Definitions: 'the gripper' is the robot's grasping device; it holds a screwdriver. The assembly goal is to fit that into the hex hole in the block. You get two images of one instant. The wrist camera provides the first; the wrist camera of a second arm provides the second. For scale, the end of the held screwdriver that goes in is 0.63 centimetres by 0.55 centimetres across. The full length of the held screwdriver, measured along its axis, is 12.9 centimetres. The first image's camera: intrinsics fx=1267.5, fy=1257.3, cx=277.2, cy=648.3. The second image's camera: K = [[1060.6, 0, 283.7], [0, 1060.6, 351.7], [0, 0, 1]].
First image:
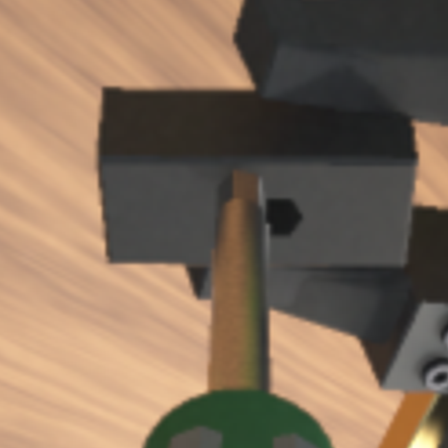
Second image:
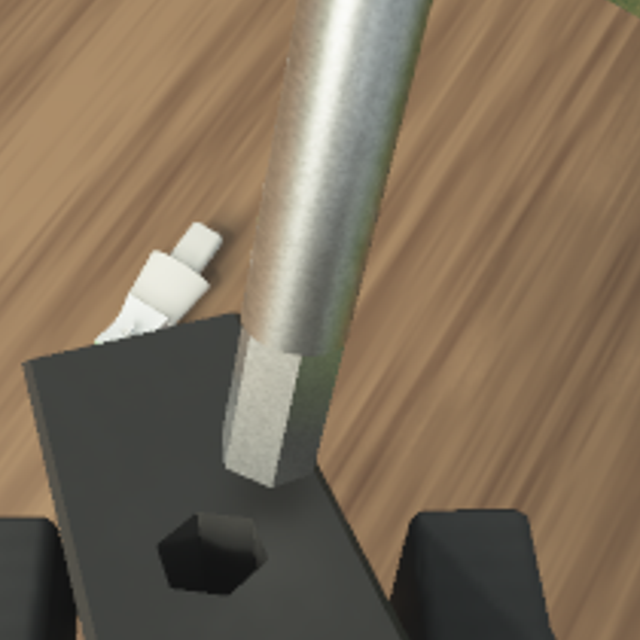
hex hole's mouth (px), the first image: (277, 217)
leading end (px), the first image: (241, 191)
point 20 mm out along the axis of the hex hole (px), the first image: (281, 318)
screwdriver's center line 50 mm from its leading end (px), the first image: (239, 389)
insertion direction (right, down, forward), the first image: [-0.02, -0.82, 0.57]
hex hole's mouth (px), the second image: (211, 552)
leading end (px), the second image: (266, 458)
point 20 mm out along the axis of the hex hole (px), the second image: (174, 269)
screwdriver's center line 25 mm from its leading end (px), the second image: (349, 71)
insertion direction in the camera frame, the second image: [0.05, 0.78, 0.62]
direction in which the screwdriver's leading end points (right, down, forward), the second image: [-0.17, 0.82, 0.55]
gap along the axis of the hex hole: 1.5 mm
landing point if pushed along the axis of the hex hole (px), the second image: (267, 475)
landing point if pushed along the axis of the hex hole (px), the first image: (241, 184)
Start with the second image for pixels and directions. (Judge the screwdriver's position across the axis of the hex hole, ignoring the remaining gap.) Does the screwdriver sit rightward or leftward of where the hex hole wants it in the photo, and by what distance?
Rightward, 3.8 mm
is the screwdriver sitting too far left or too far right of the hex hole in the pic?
too far right
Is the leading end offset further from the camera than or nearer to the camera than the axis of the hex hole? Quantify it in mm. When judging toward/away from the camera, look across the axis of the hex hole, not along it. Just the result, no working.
further, 5.8 mm
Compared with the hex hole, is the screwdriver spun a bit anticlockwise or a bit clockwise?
clockwise
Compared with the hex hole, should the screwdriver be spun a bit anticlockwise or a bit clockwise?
anticlockwise
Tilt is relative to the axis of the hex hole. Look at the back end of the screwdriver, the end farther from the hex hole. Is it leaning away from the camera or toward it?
Away
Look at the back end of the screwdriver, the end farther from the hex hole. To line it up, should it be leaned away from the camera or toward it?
Toward it
